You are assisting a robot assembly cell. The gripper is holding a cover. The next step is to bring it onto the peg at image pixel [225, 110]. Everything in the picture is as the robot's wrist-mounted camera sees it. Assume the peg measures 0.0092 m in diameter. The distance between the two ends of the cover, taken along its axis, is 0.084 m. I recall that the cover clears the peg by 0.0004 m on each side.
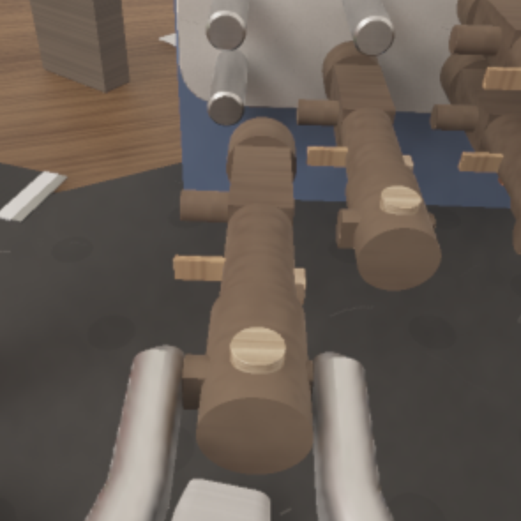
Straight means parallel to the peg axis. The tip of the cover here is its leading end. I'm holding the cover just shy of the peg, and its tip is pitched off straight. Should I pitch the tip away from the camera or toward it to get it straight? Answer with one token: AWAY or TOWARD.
TOWARD

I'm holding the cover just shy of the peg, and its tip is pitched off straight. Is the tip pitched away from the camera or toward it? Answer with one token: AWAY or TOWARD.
AWAY

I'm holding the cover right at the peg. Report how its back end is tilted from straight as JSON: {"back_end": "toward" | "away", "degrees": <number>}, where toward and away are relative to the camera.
{"back_end": "toward", "degrees": 5}

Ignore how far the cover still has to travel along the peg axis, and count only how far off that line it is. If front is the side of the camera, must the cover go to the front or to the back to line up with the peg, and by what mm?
To the front, 4.5 mm.

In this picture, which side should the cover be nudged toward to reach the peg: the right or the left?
It should be nudged toward the left.
